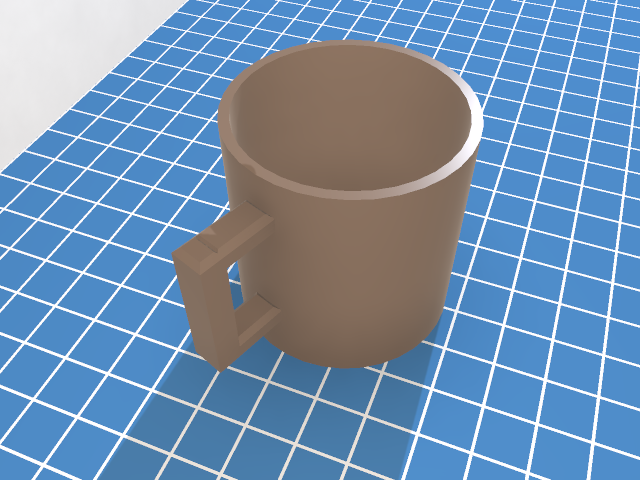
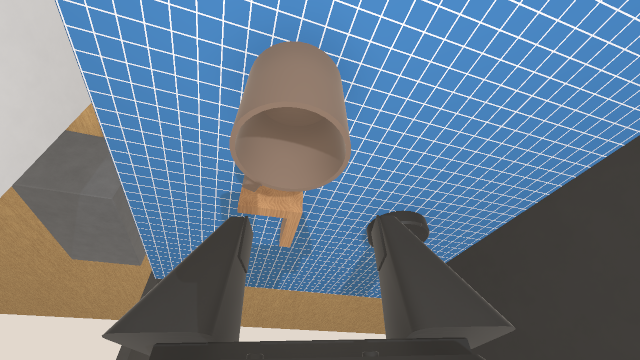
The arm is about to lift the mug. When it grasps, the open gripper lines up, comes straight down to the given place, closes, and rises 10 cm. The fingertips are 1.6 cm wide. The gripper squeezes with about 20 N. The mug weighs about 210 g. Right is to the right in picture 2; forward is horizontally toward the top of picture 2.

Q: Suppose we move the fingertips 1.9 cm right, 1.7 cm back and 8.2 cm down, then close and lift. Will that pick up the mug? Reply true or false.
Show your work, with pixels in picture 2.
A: Open fingertips: (298, 138) and (378, 138)
Their height above the table: 6.6 cm
Way in: clear.
The fingers overlap it by 1.7 cm from their tips.
Width at the pads: 0.4 cm
Once gripped, the pads press on it head-on.
Weight: about 210 g
Center of mass: (290, 117), 4.2 cm horizontally from the middle of where it's gripped
The pads can hold that.
Answer: true
